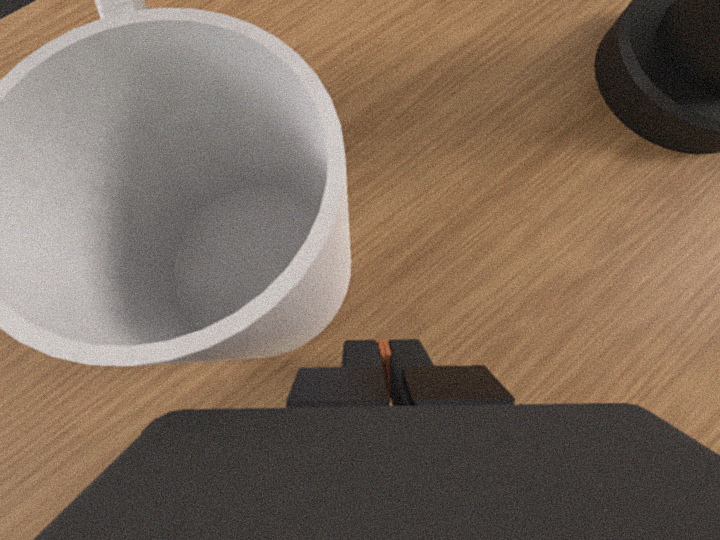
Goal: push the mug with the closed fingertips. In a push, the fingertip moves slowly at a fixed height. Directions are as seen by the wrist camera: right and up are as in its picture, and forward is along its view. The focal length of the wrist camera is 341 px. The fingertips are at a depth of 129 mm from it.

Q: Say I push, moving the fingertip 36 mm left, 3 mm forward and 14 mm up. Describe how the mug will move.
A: It slides, and turns clockwise by about 15° (seen from above).
